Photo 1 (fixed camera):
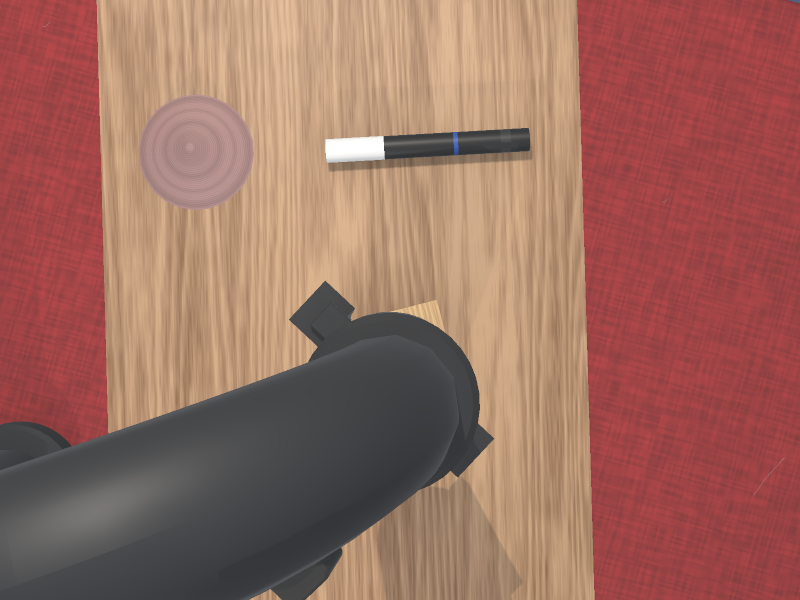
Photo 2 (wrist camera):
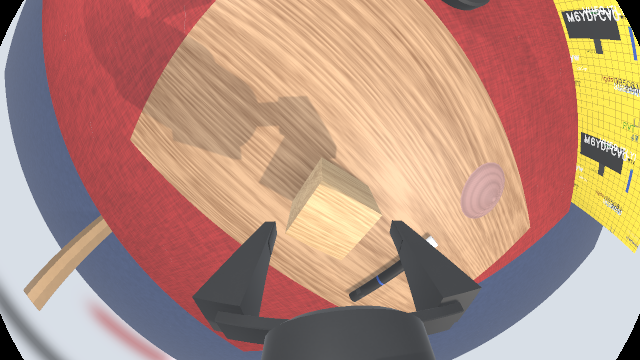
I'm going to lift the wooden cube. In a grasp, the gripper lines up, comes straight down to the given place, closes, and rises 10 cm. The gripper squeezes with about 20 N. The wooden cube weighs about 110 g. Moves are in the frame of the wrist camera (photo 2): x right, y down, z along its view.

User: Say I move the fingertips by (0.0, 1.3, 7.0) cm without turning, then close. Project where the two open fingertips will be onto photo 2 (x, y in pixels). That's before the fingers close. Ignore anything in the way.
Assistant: (290, 224) and (368, 224)

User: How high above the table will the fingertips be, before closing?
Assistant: 1.7 cm

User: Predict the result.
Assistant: It slips out as the fingers close.

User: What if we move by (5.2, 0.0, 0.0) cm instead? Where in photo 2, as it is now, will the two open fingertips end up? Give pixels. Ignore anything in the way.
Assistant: (352, 227) and (450, 222)

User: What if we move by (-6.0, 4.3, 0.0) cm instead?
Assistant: (207, 274) and (306, 283)
